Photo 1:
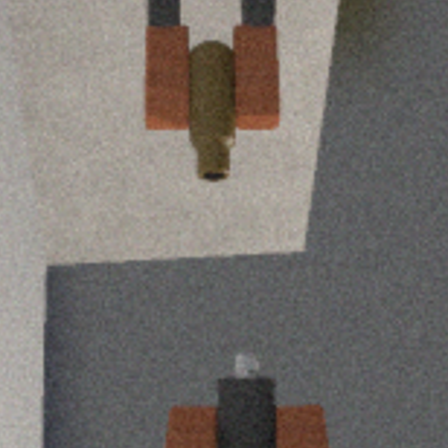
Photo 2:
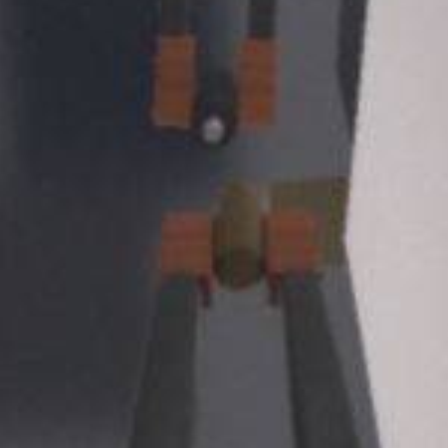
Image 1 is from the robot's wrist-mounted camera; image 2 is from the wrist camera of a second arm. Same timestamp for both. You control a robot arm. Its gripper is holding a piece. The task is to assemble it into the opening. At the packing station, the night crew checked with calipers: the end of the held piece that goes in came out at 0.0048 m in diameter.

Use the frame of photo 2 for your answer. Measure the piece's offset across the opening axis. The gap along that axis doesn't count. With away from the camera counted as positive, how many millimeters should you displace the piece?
-3.7 mm
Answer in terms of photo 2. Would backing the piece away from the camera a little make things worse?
Yes
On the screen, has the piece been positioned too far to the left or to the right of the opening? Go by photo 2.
It has been positioned too far to the left.
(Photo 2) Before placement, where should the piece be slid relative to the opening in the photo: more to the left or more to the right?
It should be slid more to the right.
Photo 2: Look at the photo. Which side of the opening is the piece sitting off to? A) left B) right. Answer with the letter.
A
